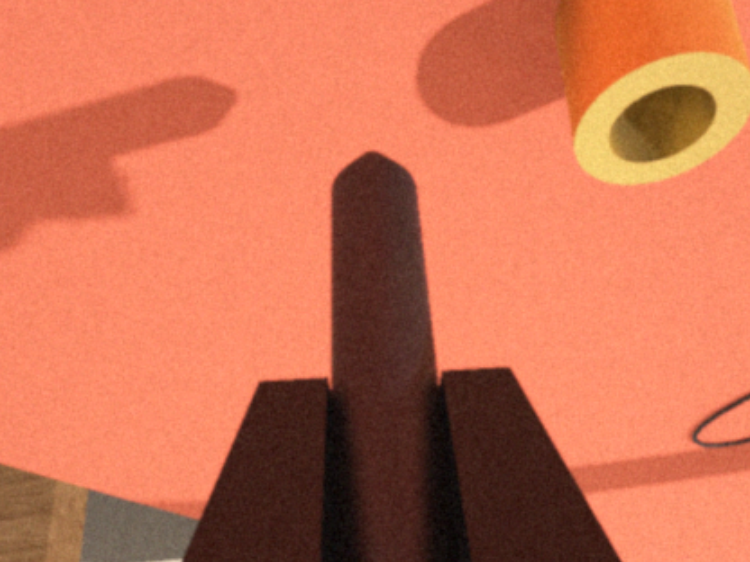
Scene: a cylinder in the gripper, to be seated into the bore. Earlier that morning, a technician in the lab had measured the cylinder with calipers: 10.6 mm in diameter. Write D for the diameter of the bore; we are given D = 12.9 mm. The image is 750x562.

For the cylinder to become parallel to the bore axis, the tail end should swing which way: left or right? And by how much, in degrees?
4.3 degrees left

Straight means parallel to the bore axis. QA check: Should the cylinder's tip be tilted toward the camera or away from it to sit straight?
The tip should be tilted 12.2° toward the camera.

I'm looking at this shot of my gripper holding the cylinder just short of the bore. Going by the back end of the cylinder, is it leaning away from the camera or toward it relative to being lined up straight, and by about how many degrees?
Toward the camera, 12.2°

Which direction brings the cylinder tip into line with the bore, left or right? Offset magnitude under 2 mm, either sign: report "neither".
Right

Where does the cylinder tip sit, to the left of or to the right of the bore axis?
Left
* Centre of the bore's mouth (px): (661, 126)
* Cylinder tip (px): (372, 163)
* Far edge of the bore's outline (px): (655, 161)
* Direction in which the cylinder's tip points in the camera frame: [-0.05, -0.84, 0.54]
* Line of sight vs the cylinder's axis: 35.2 degrees
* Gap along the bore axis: 3 mm
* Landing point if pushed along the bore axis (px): (371, 144)
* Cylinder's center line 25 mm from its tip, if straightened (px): (378, 338)
